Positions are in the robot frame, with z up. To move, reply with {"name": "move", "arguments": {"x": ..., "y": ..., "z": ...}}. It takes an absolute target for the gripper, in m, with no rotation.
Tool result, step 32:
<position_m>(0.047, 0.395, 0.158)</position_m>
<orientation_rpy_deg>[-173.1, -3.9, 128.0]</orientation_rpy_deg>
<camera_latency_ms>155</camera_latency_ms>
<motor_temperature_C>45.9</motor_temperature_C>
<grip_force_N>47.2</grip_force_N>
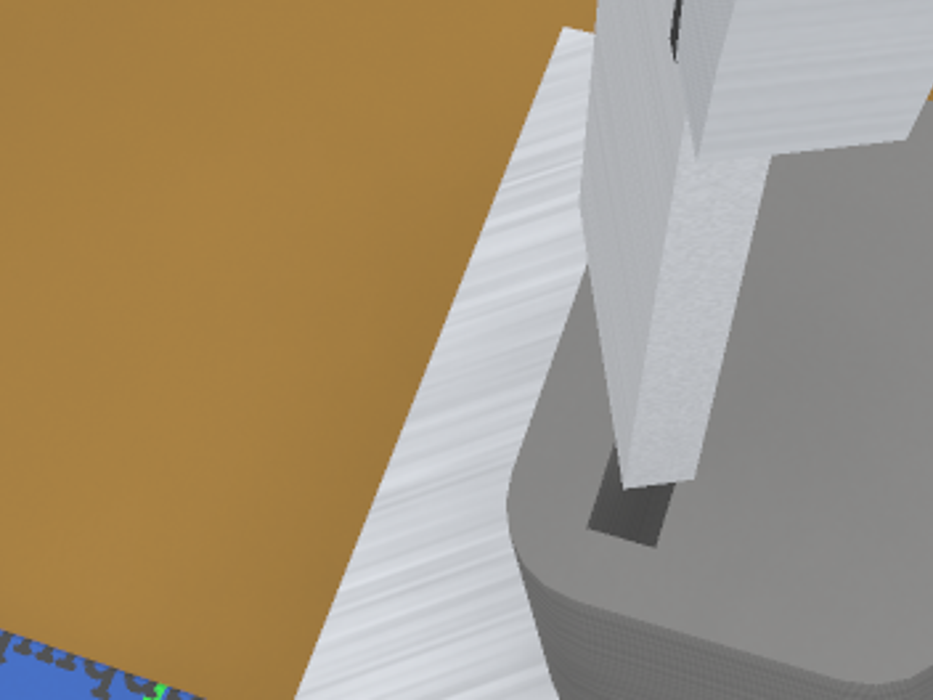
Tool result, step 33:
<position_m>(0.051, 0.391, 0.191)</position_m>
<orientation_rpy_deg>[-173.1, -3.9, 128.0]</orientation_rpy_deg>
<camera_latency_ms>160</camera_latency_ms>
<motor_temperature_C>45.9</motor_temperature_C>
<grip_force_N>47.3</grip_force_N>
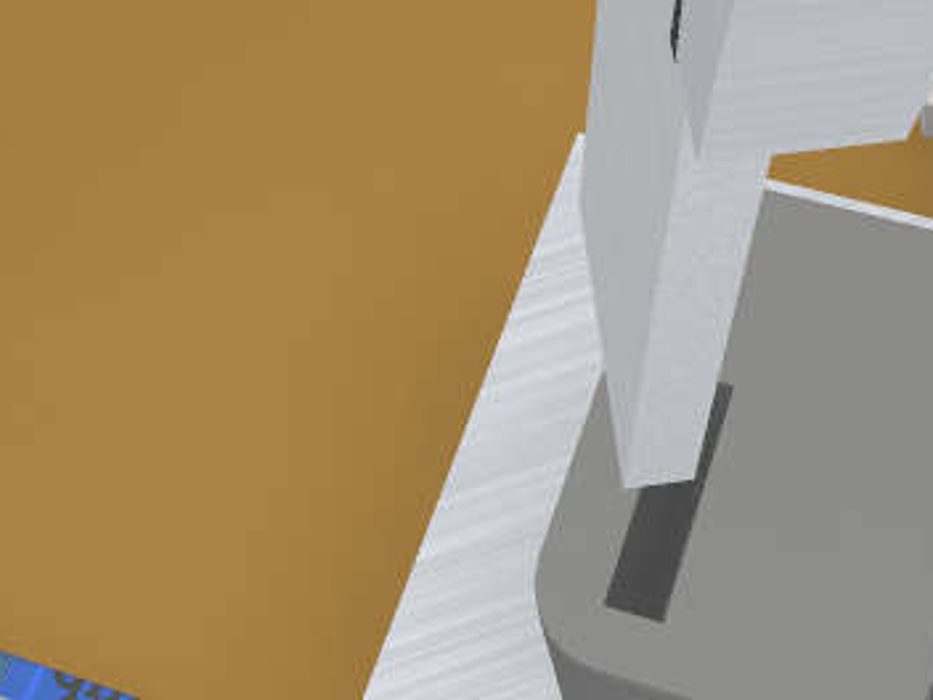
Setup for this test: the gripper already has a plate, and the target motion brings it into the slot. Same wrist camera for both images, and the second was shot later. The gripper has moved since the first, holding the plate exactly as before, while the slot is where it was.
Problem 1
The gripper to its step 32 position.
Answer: {"name": "move", "arguments": {"x": 0.047, "y": 0.395, "z": 0.158}}
